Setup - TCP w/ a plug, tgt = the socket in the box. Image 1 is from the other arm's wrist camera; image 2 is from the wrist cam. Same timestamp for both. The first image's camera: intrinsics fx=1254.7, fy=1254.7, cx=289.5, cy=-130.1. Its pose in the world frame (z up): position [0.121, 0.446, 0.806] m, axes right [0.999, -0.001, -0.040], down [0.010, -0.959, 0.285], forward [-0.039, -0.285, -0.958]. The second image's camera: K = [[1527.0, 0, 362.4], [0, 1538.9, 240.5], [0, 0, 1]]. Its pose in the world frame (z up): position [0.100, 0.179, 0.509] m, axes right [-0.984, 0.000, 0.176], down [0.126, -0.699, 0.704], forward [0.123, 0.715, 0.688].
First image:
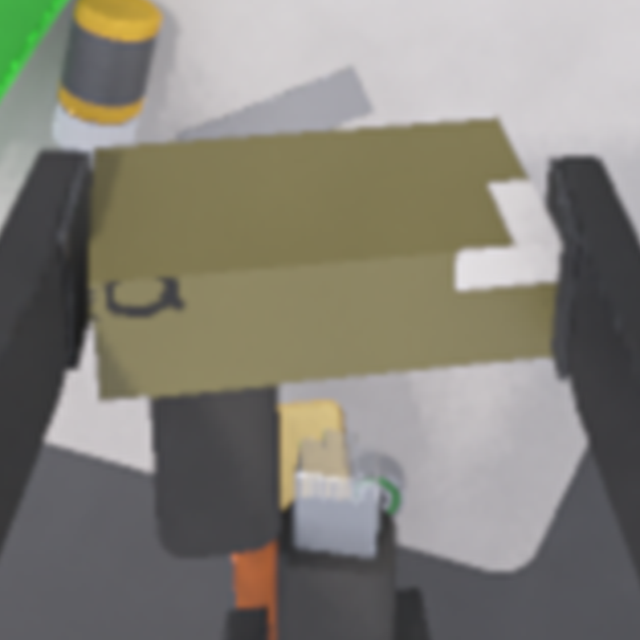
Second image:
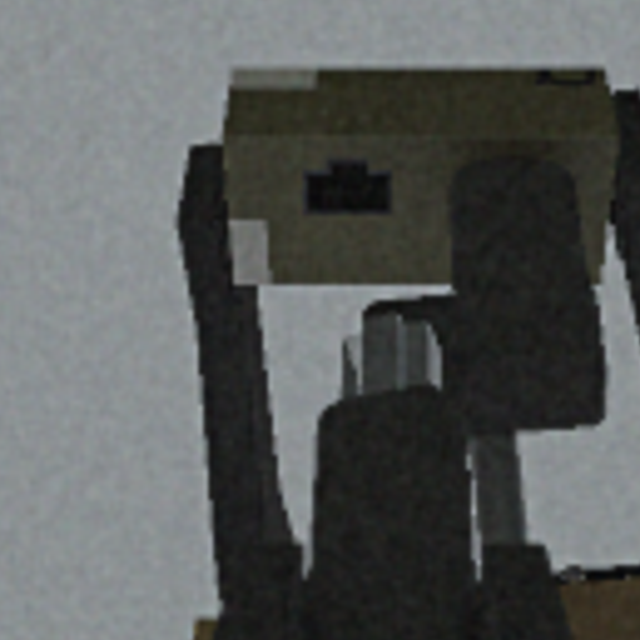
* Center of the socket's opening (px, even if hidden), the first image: [384, 278]

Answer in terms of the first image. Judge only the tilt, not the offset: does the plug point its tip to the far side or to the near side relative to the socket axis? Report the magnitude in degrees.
2 degrees to the near side
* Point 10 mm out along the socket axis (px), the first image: [383, 335]
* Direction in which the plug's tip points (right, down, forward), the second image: [0.01, -0.61, 0.79]
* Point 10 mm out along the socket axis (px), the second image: [346, 237]

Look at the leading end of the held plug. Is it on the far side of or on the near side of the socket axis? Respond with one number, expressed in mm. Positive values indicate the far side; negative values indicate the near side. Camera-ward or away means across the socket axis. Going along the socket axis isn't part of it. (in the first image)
-3

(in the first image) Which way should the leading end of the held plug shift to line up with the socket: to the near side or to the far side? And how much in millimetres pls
3 mm to the far side
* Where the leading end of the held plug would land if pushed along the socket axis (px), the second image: [392, 204]

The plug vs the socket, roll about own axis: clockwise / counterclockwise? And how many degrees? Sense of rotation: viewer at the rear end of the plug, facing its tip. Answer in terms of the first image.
16 degrees counterclockwise
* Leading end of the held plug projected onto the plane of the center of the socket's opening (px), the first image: [340, 292]
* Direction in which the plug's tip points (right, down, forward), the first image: [0.00, -0.92, -0.40]
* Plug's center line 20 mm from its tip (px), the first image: [335, 557]
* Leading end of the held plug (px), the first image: [338, 459]
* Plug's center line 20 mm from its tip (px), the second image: [392, 455]

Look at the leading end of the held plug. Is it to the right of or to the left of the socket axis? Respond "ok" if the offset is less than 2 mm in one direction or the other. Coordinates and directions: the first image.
Left

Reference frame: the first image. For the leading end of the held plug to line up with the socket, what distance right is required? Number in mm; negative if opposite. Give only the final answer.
6
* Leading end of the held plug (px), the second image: [392, 345]
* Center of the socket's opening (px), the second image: [347, 193]

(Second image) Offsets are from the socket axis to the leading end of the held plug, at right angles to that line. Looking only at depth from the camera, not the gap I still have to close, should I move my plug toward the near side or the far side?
Toward the near side.

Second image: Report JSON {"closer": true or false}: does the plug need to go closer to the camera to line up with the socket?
{"closer": true}

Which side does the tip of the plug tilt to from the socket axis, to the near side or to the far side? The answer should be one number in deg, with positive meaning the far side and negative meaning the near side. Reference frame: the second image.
2

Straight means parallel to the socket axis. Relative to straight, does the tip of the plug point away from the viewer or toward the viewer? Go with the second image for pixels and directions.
away
